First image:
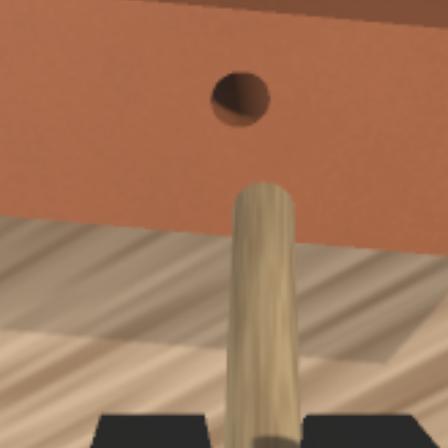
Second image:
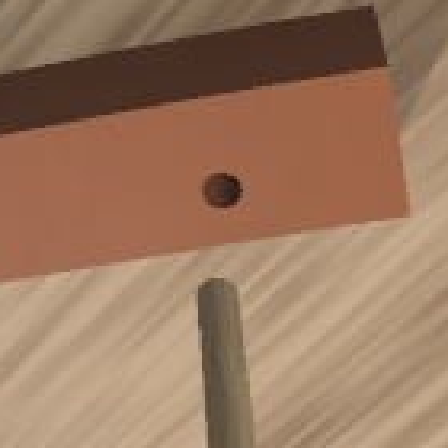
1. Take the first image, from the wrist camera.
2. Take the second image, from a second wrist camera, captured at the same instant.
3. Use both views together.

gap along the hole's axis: 25 mm
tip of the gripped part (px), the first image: [263, 207]
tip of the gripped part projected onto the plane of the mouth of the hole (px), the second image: [220, 191]

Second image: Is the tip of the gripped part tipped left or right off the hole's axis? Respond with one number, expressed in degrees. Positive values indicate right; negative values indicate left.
-4
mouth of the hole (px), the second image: [221, 190]
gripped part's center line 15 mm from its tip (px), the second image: [224, 365]
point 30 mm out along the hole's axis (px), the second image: [218, 319]
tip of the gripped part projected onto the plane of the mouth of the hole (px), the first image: [242, 99]
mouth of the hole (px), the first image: [240, 99]

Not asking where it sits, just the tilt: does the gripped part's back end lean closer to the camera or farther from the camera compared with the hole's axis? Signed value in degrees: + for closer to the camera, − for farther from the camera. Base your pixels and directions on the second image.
3

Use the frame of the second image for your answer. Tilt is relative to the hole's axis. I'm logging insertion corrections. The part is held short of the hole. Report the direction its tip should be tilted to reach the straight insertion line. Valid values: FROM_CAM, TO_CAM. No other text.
TO_CAM
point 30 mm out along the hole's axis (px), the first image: [266, 236]
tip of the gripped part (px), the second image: [217, 293]
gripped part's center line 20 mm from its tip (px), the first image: [263, 331]
